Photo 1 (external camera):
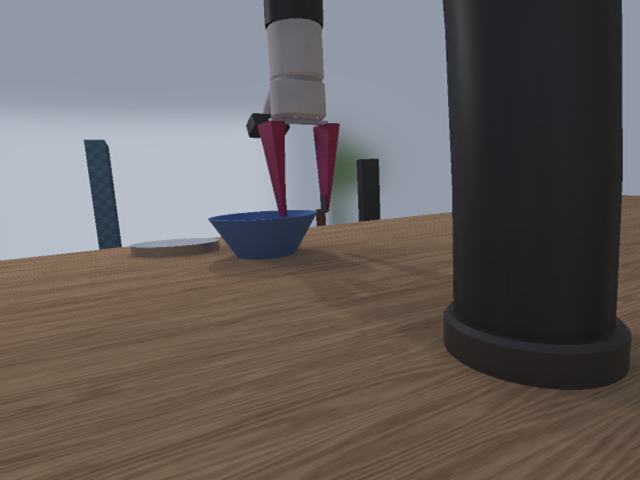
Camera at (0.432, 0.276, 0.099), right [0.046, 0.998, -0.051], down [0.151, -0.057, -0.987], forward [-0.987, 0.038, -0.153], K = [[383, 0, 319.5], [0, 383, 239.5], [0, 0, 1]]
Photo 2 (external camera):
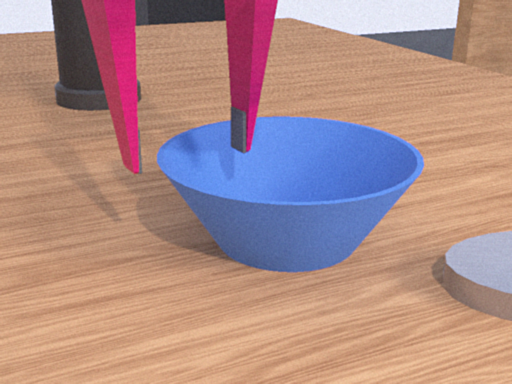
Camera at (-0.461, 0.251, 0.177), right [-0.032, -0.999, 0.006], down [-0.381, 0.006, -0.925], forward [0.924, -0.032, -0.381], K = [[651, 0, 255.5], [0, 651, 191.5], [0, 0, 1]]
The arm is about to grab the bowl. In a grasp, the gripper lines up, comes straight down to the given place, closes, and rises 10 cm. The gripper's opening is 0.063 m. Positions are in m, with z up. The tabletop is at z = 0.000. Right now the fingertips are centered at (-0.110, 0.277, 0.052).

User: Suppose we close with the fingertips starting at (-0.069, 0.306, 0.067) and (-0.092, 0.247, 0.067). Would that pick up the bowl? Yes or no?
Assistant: No
